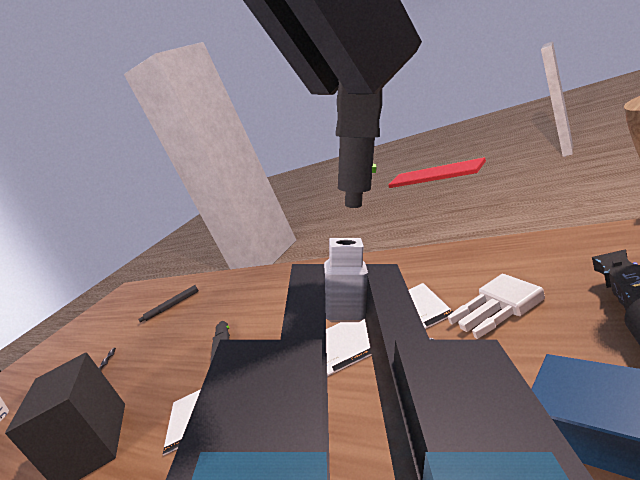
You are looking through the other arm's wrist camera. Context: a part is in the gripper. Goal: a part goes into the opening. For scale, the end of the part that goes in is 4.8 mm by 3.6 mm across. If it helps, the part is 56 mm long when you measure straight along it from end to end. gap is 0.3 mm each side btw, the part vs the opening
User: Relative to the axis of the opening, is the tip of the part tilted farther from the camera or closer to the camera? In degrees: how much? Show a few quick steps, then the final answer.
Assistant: If it were straight, the part would be seen about 76° from end-on
It's seen about 68° from end-on
Its rear end leans 76 - 68 = 8° closer to the camera, so its tip points farther from the camera
Answer: 8° farther
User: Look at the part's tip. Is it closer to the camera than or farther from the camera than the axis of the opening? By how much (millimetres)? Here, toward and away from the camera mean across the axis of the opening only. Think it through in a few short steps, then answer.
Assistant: Tip at (353, 205), opening at (346, 242)
Gap along the axis ≈ 11.2 mm
Pushed straight in, it lands at (352, 243)
Its miss has a component of 1.5 px closer to the camera
Scale that way ≈ 1.11 px/mm
Offset = 1.5 / 1.11 = 1.4 mm
Answer: 1.4 mm closer
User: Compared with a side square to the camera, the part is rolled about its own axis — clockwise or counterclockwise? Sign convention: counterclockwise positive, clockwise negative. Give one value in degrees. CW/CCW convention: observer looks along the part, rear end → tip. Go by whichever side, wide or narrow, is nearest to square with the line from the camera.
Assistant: 6
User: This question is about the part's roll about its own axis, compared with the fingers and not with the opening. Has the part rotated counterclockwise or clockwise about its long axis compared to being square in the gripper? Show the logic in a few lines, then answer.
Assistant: Across its tip, its midline runs from (344, 205) to (361, 205)
Square in the fingers, that would run from (346, 207) to (360, 204)
So it's rolled about 27° clockwise
Answer: Clockwise
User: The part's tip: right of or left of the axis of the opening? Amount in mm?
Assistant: 1.8 mm right
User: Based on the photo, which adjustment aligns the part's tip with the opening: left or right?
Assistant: Left
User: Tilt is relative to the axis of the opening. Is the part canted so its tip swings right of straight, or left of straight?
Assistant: Left
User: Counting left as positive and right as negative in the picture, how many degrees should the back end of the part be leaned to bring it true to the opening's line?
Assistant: 2°
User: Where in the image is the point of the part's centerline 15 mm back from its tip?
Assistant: (356, 152)
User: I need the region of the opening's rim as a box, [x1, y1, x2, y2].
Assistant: [336, 239, 355, 244]
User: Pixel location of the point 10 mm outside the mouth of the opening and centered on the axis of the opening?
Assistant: (346, 208)
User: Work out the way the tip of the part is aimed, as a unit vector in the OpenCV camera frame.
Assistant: [-0.02, 0.89, 0.45]
